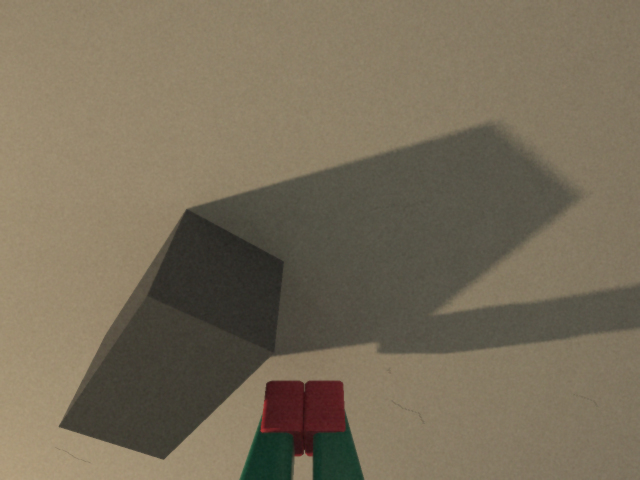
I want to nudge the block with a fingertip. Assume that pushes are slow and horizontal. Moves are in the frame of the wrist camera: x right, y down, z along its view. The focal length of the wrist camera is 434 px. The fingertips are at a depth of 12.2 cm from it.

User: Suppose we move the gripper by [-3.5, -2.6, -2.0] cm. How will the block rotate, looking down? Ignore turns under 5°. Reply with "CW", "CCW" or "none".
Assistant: CCW

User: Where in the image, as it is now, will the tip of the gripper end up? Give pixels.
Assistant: [153, 313]

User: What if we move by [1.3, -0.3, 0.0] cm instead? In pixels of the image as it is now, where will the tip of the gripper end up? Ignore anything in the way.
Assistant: [350, 381]

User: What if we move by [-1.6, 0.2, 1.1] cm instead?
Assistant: [255, 387]

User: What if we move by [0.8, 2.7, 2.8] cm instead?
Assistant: [329, 443]

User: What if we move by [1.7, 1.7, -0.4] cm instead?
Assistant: [367, 459]

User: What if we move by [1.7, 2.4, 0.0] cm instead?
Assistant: [364, 479]
